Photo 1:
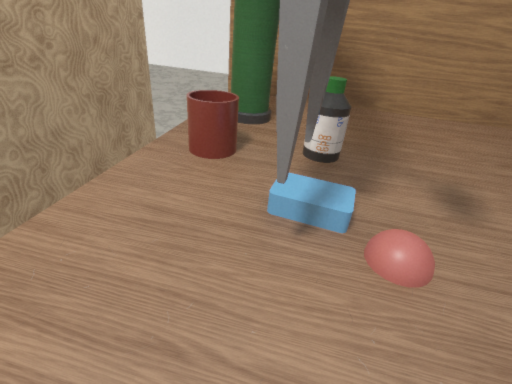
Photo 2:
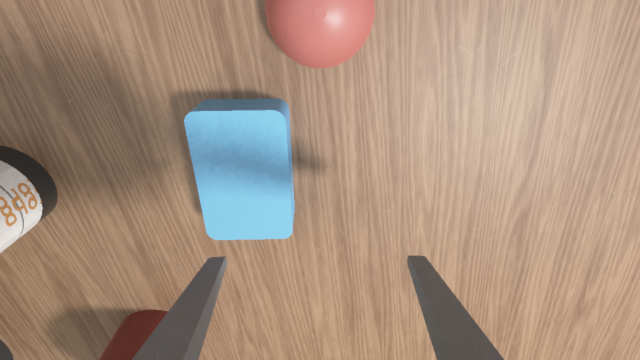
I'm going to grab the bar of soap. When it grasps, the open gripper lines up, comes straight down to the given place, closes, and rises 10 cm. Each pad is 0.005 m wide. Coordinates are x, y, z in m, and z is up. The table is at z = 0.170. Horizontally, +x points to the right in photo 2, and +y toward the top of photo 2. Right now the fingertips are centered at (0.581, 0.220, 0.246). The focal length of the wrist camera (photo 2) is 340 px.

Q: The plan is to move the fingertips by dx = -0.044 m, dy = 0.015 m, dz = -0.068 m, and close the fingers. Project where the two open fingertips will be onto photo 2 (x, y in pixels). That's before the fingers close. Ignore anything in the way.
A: (178, 170) and (315, 170)

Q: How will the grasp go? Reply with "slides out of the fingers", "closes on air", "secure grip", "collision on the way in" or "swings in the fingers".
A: secure grip
